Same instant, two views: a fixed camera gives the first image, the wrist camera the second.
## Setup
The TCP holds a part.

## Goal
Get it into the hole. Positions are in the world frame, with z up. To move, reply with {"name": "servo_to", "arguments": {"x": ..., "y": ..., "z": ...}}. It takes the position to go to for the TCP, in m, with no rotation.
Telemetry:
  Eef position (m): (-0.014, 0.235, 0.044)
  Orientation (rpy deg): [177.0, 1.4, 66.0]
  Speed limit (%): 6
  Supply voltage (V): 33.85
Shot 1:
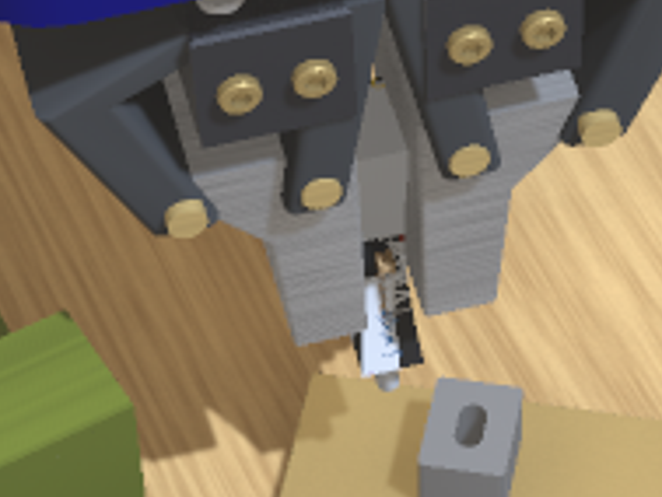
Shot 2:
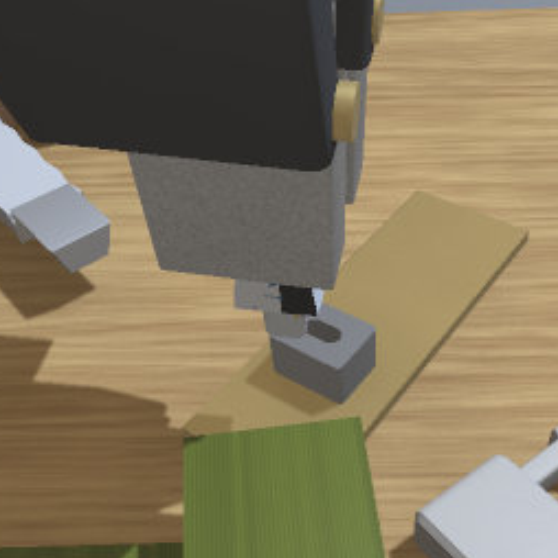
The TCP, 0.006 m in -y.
{"name": "servo_to", "arguments": {"x": -0.014, "y": 0.229, "z": 0.044}}
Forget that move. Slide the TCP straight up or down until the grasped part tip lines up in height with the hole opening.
{"name": "servo_to", "arguments": {"x": -0.014, "y": 0.235, "z": 0.034}}
